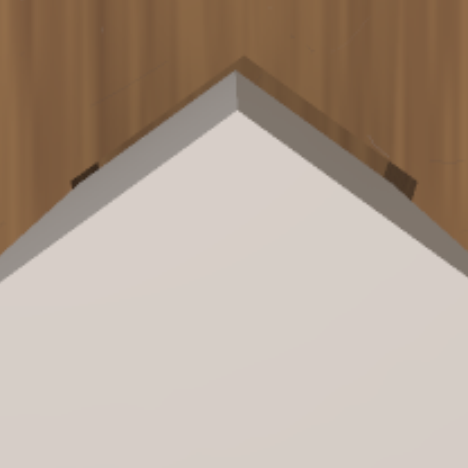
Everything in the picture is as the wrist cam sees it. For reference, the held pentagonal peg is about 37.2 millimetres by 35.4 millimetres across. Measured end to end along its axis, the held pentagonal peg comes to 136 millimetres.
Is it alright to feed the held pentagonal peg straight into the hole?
Yes. It's lined up and straight, so slide it straight in.
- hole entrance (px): (244, 238)
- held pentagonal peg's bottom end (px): (235, 234)
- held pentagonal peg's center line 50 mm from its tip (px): (235, 288)
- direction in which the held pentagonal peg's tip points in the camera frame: [0.00, -0.02, 1.00]
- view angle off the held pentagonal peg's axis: 6 deg
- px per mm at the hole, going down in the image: 8.4
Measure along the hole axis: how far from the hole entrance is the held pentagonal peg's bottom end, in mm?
Hard to tell from nearly end-on: about 0 to 22 mm. A side view would settle it.
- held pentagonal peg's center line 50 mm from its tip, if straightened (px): (235, 287)
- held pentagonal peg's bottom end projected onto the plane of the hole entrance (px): (235, 233)
